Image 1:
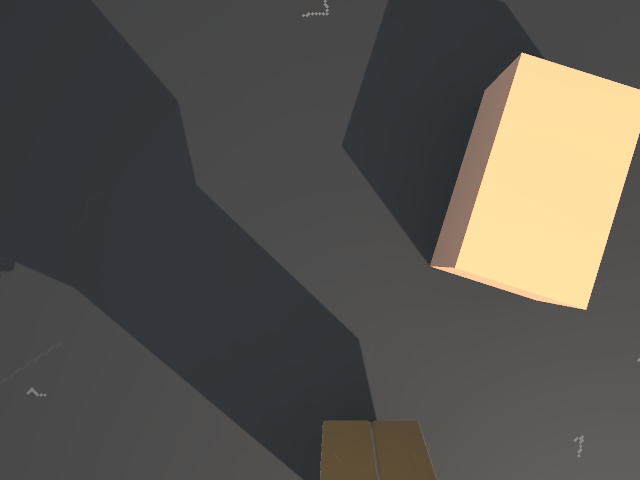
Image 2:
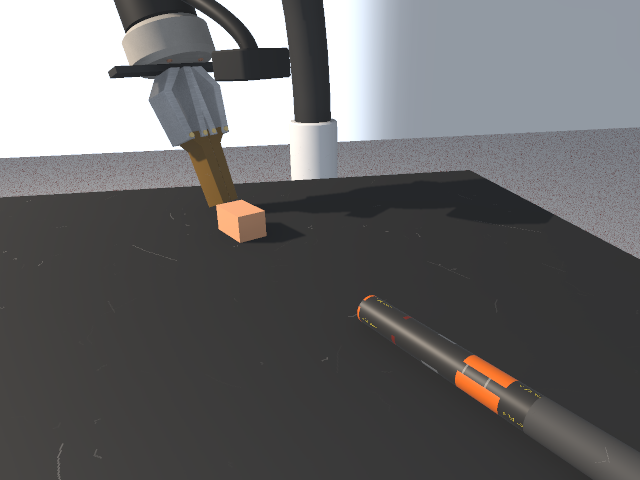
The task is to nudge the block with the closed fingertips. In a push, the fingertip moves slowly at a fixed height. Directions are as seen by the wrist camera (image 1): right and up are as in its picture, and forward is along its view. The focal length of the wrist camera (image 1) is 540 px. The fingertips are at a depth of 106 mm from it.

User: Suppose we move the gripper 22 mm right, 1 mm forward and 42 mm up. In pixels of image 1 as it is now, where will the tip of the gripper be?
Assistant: [478, 256]

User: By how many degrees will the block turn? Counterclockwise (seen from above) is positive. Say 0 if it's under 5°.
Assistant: 0
